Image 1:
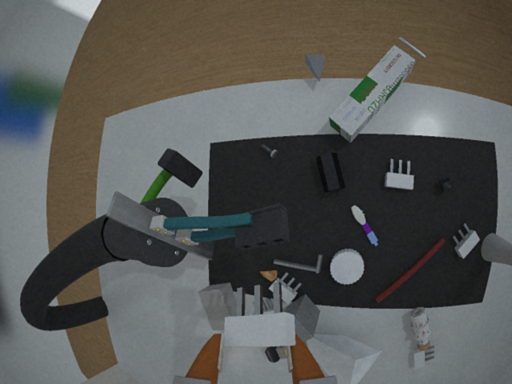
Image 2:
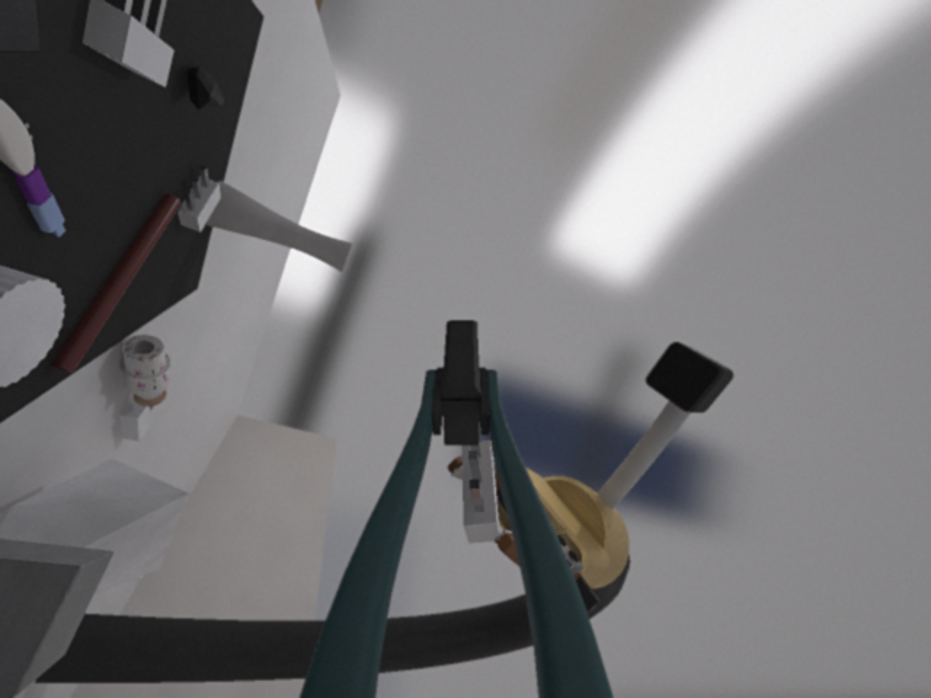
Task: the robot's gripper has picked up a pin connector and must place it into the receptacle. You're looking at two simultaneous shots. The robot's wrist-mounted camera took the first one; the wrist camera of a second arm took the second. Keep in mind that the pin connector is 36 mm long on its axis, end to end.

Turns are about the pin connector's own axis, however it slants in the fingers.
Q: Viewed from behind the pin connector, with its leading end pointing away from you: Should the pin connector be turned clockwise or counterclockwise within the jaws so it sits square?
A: clockwise
